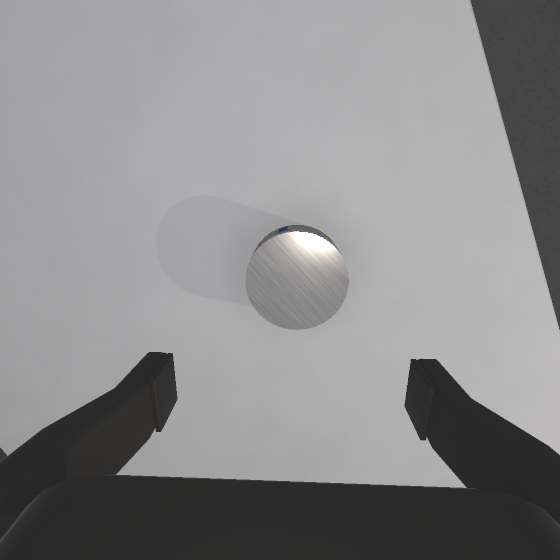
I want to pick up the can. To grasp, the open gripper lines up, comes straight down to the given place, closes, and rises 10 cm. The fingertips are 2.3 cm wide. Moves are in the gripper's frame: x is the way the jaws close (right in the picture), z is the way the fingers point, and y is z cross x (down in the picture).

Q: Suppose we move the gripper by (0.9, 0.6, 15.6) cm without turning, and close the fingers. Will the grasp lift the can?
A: Yes.

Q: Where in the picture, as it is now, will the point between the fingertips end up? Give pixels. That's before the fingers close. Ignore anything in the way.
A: (301, 280)

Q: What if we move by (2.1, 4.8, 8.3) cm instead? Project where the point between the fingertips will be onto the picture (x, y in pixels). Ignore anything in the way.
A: (320, 370)

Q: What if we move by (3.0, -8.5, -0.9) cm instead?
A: (386, 167)

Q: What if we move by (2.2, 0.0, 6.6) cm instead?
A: (327, 317)

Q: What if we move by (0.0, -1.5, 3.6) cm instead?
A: (291, 313)

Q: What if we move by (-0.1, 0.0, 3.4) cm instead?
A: (288, 341)

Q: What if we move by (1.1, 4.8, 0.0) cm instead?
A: (311, 468)

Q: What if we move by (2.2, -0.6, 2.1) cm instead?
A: (337, 343)

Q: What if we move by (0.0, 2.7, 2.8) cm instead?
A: (289, 392)
